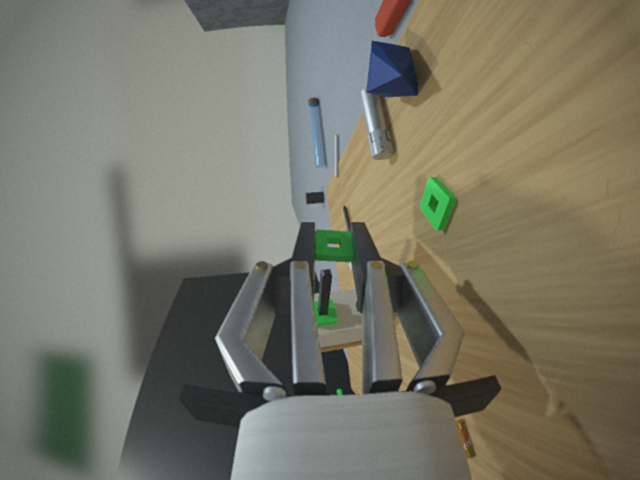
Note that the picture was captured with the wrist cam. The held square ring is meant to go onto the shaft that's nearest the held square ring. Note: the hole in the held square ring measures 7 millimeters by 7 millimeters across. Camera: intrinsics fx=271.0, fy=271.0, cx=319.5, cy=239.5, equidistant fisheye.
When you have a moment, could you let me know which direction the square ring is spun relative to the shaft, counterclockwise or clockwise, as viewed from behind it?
Clockwise

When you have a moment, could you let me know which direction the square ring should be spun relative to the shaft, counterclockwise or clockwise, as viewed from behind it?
Counterclockwise

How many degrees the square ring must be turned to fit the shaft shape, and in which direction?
11° counterclockwise

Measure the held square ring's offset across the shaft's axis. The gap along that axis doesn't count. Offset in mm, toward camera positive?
3.0 mm

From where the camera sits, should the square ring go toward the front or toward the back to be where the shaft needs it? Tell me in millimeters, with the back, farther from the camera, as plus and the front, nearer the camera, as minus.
+3.0 mm

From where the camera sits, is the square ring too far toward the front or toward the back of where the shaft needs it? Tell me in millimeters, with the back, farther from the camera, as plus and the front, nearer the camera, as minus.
-3.0 mm

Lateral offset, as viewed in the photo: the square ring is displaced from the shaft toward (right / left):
Right

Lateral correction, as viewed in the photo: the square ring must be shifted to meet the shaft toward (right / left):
Left

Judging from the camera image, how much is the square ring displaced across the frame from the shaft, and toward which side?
2.2 mm toward the right
